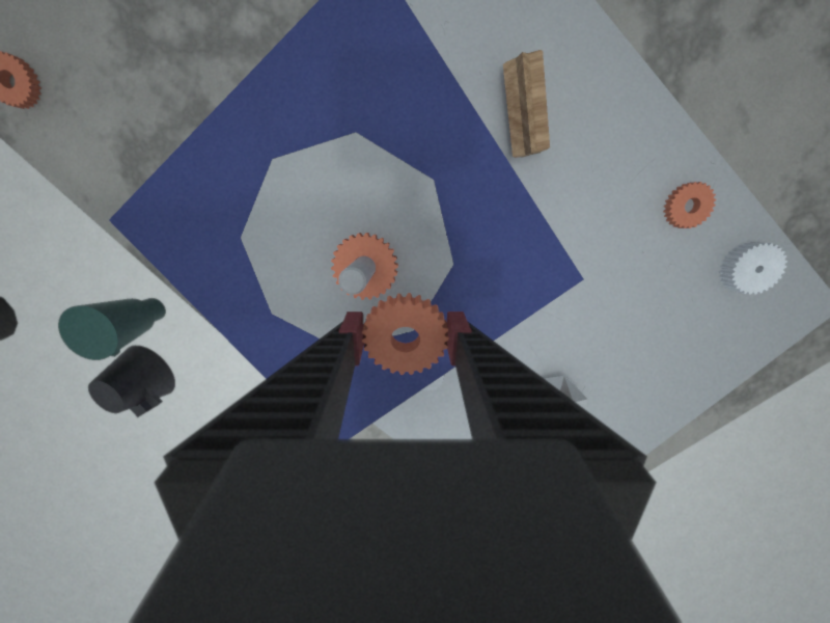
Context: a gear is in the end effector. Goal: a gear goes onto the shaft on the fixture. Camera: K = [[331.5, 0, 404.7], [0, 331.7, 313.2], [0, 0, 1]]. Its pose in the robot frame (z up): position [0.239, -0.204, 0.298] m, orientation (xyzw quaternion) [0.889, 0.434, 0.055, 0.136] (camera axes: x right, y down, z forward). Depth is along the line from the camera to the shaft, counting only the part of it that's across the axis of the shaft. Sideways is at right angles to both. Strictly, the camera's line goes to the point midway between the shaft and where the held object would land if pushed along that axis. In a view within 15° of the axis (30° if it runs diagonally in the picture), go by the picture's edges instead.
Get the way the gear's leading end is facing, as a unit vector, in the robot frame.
[-0.15, 0.11, -0.98]
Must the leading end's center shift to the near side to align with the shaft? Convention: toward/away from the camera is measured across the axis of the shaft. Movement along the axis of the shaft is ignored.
yes
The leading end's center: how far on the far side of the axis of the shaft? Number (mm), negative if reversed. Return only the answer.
+12
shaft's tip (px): x=352, y=281
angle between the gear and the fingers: 3.9°
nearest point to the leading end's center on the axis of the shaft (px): x=350, y=283
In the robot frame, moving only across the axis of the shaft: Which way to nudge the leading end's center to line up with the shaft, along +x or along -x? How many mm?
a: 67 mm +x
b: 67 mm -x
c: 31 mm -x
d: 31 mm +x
c
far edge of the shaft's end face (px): x=348, y=292
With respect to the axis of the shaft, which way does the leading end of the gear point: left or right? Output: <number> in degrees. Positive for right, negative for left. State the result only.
-4.2
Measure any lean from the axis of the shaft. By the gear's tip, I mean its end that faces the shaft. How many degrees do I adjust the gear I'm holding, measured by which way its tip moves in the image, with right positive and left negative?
4.2°
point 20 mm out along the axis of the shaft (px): x=342, y=292
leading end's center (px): x=405, y=330
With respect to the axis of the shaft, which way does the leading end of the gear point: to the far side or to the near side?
near side
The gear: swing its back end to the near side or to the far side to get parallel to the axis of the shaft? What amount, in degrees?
near side, 9.8°
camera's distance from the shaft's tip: 14.7 cm
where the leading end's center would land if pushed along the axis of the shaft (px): x=405, y=327
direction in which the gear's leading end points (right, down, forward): [0.01, -0.46, 0.89]
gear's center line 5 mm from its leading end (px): x=405, y=336
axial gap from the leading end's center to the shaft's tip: 4 mm
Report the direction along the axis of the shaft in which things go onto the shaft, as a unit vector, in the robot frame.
[0.00, 0.00, -1.00]
